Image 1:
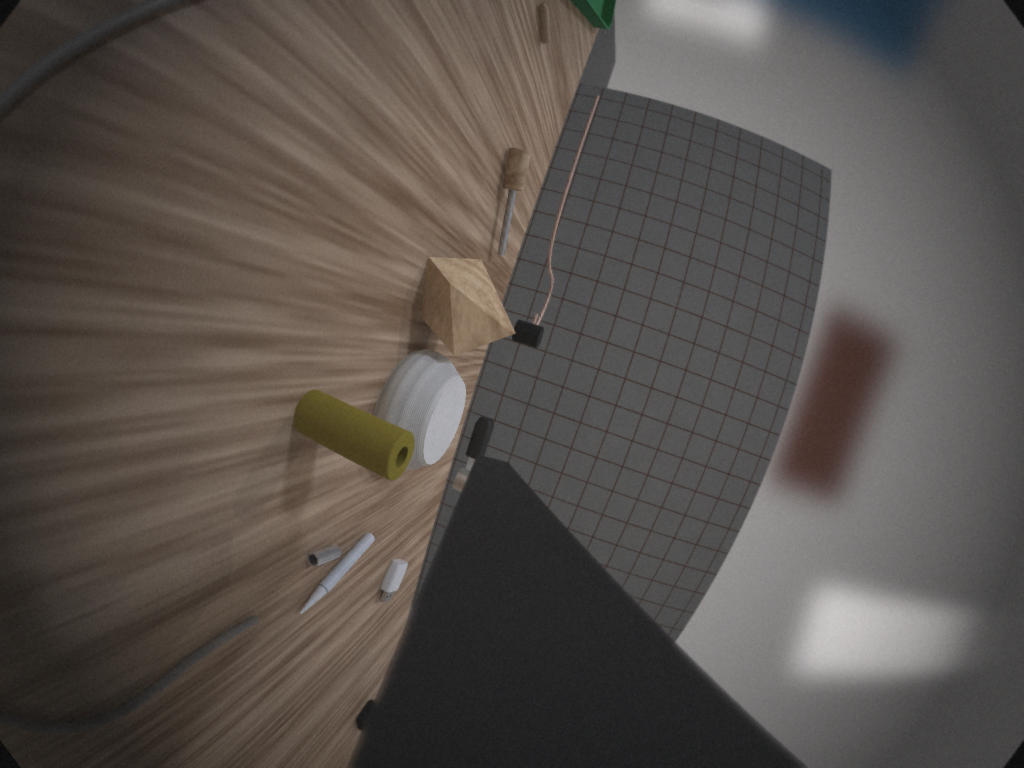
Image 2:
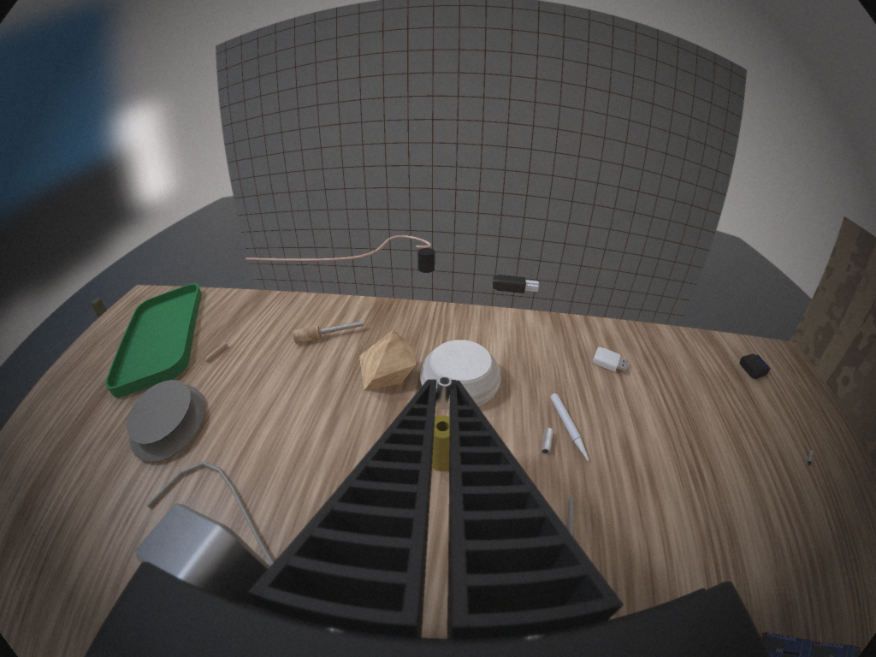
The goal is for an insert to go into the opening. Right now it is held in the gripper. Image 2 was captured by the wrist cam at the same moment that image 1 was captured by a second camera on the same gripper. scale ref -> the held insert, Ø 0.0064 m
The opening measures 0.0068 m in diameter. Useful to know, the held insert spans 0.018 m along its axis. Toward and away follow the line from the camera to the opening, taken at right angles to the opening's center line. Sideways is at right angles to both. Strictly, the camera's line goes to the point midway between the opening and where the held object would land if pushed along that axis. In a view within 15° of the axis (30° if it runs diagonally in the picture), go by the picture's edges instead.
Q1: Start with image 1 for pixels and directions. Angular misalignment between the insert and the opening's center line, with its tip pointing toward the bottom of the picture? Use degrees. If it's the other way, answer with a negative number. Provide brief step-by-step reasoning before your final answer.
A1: Tip at (458, 477)
10 mm back along its center line: (489, 493)
If it were straight, that would be at (490, 491)
The difference has a component of 2.3 px toward the bottom of the picture
At about 3.57 px/mm, that's 2.3 / 3.57 = 0.6 mm
Its tail end leans asin(0.6 / 10) = 3° that way, so its tip points toward the top of the picture
Final answer: -3
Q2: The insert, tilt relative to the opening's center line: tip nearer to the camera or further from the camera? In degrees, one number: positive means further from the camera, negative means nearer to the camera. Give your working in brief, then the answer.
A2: If it were straight, the insert would be seen about 76° from end-on
It's seen about 78° from end-on
Its tail end leans 78 - 76 = 2° further from the camera, so its tip points nearer to the camera
Final answer: -2
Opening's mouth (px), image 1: (401, 456)
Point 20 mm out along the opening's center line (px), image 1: (462, 483)
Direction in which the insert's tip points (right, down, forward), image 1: [-0.90, -0.39, 0.19]
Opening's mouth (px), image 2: (442, 426)
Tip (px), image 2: (441, 404)
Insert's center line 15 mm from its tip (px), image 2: (444, 384)
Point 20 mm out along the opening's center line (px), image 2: (443, 402)
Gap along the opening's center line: 18.2 mm
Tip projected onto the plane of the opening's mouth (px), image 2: (440, 425)
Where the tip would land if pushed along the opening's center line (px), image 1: (403, 453)
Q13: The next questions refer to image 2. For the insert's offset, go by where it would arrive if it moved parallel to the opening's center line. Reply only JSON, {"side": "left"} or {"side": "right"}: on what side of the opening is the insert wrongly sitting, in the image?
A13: {"side": "left"}
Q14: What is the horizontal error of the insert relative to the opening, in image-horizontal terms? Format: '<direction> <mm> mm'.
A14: left 1.0 mm
